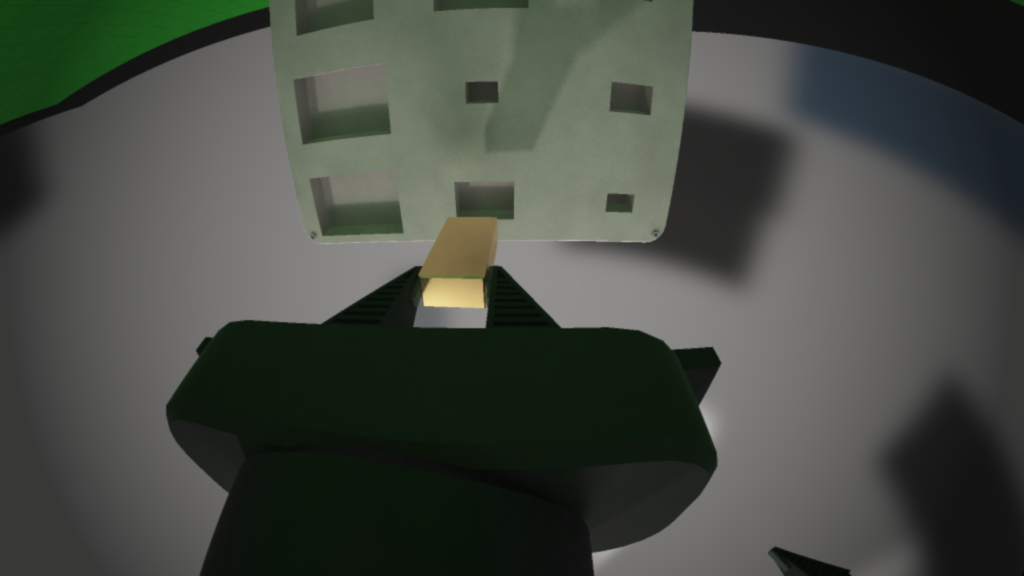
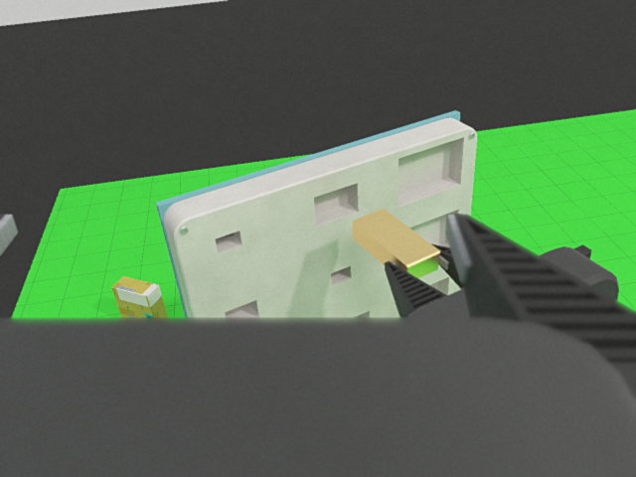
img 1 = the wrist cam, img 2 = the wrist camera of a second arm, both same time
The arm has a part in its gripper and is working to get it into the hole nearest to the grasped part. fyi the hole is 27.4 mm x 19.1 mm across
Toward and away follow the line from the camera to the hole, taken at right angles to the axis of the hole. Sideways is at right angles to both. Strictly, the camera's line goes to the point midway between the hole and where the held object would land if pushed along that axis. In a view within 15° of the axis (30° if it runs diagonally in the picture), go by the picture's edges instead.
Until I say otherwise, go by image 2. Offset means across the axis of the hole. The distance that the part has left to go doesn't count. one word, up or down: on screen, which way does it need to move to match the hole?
down

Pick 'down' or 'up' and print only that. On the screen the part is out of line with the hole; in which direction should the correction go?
down

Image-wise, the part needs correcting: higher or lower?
Lower

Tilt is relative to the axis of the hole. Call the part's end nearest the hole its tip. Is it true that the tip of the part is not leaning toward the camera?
No
